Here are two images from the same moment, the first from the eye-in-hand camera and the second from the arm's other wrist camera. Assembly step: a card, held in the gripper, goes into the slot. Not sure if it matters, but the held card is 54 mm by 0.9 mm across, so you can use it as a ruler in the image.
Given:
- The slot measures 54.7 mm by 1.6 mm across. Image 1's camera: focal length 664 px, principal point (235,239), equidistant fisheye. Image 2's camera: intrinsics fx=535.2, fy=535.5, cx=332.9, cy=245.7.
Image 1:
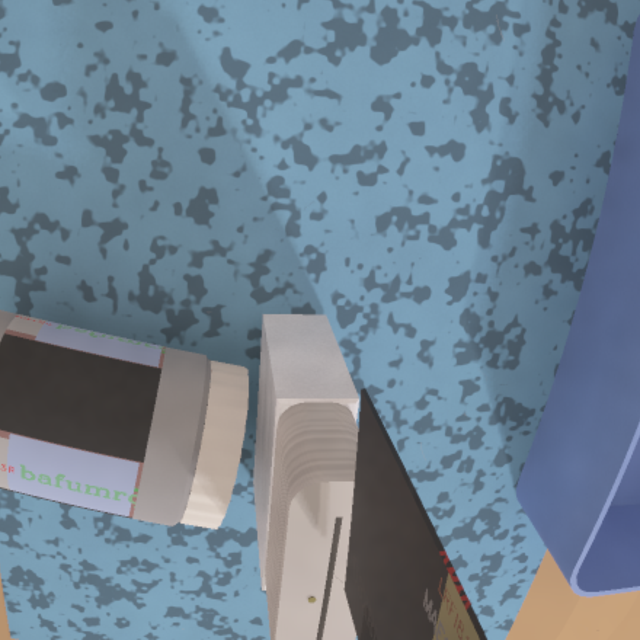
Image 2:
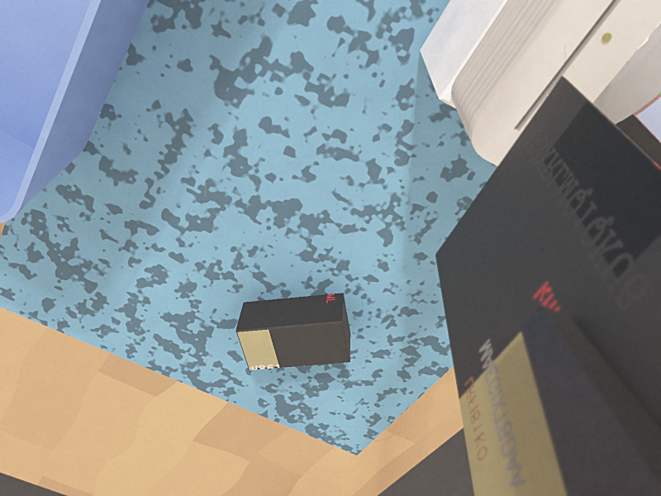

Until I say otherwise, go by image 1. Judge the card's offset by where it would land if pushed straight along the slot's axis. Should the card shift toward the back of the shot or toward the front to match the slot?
Toward the back

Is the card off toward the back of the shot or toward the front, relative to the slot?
Toward the front

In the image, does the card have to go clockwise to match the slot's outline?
Yes.

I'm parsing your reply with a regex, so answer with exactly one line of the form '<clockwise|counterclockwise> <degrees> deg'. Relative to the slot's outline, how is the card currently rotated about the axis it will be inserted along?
counterclockwise 3 deg

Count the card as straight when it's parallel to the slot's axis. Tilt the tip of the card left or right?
Right

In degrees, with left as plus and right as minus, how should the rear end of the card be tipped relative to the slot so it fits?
+2°

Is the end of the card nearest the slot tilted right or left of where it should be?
left

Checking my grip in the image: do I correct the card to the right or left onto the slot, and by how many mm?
Left, 11.2 mm

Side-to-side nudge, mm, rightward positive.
-11.2 mm

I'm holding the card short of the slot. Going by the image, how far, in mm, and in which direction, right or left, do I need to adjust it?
11.2 mm, left
